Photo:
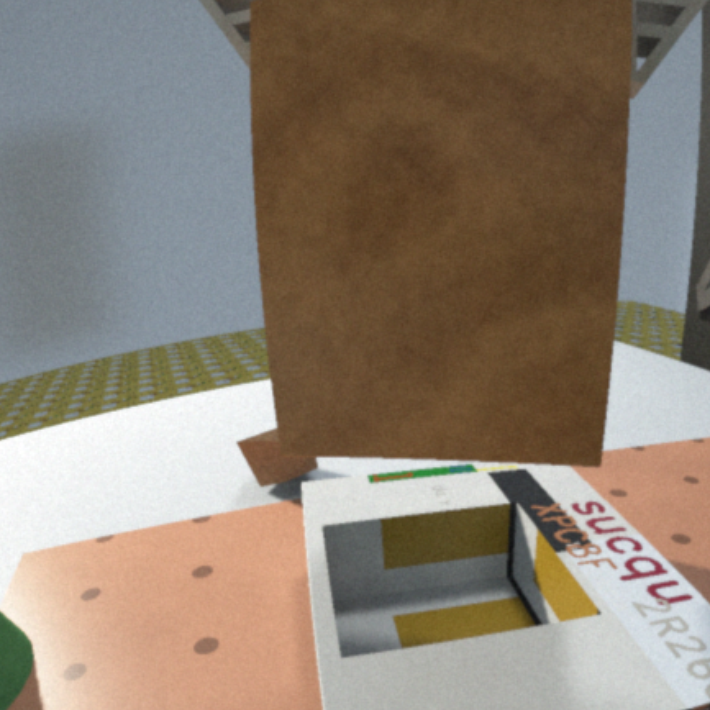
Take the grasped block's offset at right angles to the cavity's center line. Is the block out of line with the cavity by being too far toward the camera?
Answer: Yes
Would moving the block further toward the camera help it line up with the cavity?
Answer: No
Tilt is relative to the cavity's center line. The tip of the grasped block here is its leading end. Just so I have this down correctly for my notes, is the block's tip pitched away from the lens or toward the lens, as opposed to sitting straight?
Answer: Away
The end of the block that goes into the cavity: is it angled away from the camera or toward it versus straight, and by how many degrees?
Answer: Away from the camera, 3°
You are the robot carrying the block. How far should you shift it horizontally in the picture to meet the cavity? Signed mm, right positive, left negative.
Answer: -1.9 mm
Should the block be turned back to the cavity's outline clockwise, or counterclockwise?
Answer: counterclockwise
